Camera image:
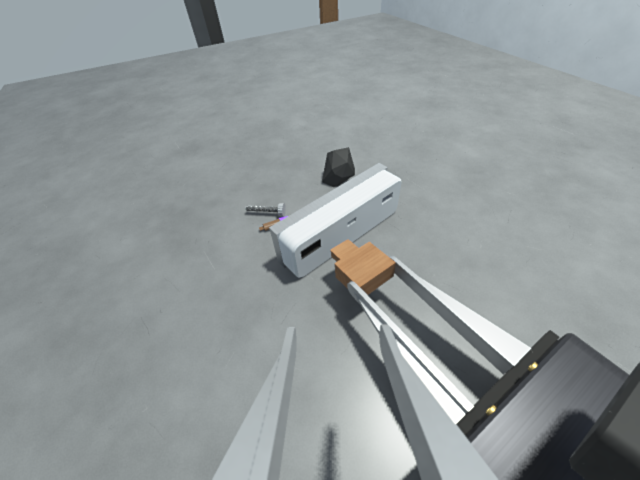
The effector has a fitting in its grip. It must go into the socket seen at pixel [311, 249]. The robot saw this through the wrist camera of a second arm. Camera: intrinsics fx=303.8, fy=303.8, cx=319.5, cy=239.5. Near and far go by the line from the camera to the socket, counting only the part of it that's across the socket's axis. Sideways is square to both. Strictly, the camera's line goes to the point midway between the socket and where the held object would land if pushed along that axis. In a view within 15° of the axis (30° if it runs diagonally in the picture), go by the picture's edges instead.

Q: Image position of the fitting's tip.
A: [339, 247]
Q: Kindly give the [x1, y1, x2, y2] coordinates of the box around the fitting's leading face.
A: [330, 239, 347, 255]
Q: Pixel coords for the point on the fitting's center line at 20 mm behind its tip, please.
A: [355, 262]
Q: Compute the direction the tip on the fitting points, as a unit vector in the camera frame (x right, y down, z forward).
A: [-0.58, -0.54, 0.61]
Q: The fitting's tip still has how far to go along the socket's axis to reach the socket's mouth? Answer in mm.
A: 14.5 mm
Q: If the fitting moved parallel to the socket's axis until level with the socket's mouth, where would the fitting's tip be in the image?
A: [327, 237]
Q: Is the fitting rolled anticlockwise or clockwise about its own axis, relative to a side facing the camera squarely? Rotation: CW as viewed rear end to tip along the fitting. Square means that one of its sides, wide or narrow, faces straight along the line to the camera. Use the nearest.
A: clockwise
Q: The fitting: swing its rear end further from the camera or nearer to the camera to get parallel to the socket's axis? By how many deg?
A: further, 4.6 degrees
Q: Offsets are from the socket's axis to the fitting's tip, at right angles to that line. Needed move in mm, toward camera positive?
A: 8.0 mm
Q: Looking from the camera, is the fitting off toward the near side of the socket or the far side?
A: Far side
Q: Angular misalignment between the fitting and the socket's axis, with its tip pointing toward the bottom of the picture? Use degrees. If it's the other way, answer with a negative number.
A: -2.1
